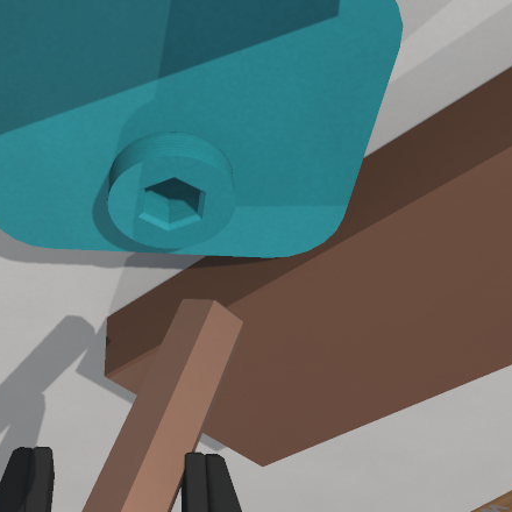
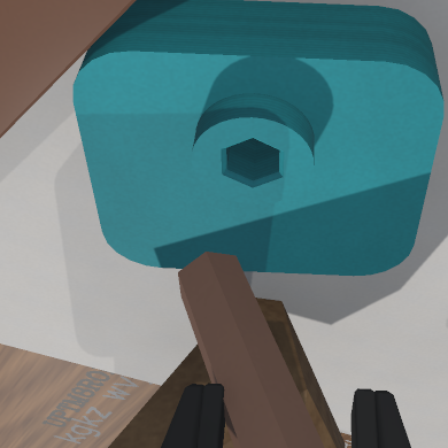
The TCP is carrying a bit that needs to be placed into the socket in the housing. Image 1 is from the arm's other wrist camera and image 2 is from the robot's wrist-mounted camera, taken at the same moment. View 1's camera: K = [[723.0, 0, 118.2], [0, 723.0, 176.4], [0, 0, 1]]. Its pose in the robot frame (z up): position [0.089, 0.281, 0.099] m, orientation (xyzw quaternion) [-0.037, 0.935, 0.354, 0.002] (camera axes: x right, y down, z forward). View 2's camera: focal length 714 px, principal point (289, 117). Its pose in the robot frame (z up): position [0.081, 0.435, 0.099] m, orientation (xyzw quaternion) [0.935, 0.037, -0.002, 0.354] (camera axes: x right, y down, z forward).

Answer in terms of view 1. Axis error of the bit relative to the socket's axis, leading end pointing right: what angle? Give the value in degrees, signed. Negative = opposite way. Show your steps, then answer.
Leading end at (212, 316)
20 mm back along its center line: (150, 458)
If it were straight, that would be at (225, 466)
The difference has a component of 74.6 px left
At about 9.18 px/mm, that's 74.6 / 9.18 = 8.1 mm
Its rear end leans asin(8.1 / 20) = 24° that way, so its leading end points right
Answer: 24

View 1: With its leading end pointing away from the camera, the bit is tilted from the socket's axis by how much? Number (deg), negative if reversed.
-4

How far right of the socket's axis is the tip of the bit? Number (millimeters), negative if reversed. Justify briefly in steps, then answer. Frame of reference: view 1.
Leading end at (212, 316), socket at (171, 205)
Gap along the axis ≈ 20.8 mm
Pushed straight in, it lands at (203, 204)
Its miss has a component of 31.7 px right
Scale that way ≈ 6.71 px/mm
Offset = 31.7 / 6.71 = 4.7 mm
Answer: 4.7
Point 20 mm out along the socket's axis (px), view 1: (175, 311)
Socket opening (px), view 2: (252, 163)
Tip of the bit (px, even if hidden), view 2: (207, 273)
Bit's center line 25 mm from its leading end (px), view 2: (272, 434)
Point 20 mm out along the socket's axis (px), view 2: (242, 268)
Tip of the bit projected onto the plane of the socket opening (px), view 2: (222, 163)
